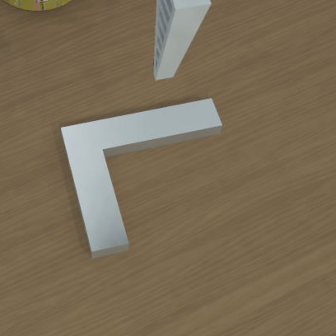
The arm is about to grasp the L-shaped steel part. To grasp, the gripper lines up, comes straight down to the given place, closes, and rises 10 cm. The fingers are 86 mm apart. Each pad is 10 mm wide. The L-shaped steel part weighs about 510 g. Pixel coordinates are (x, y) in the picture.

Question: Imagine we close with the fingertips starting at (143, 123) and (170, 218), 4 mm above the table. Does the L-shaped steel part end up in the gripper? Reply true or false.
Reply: false
